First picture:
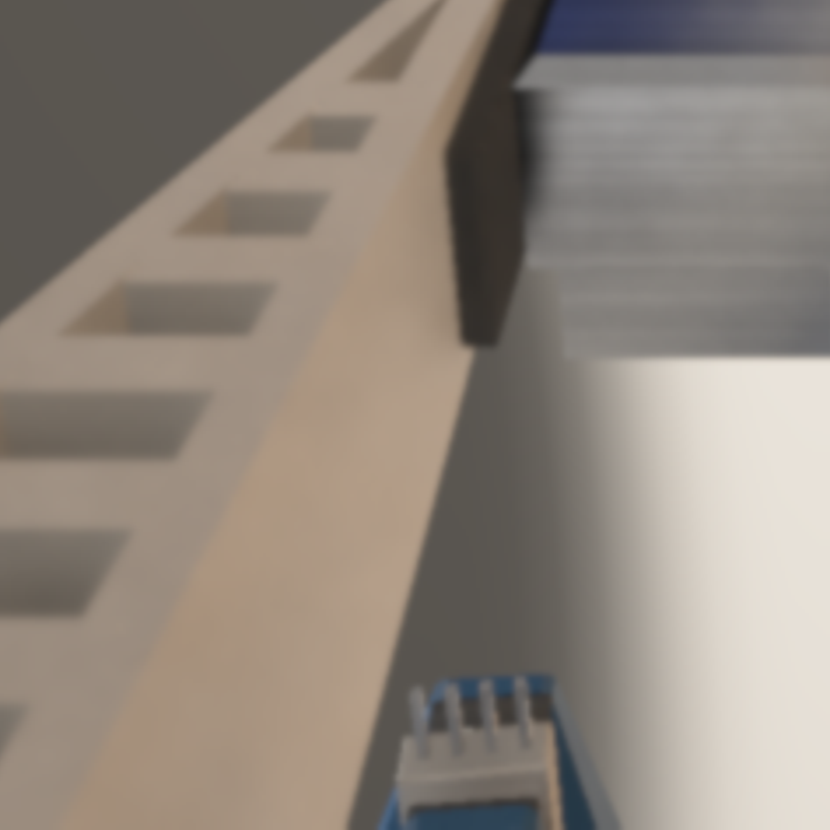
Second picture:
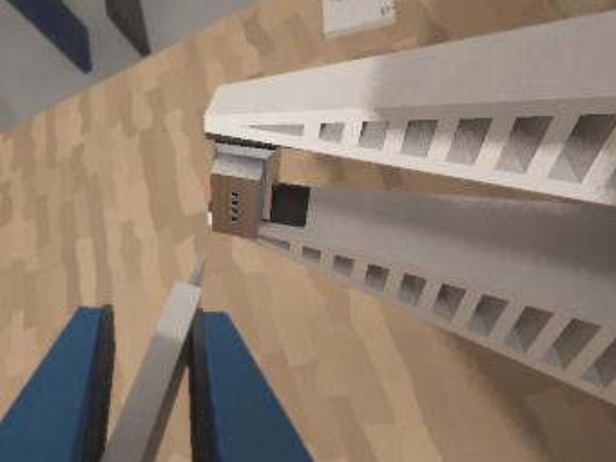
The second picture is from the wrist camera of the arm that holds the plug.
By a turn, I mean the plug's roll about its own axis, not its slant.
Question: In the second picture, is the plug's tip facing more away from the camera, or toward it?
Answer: away
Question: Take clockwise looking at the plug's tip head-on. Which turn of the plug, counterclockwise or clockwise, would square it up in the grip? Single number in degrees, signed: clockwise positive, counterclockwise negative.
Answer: -1
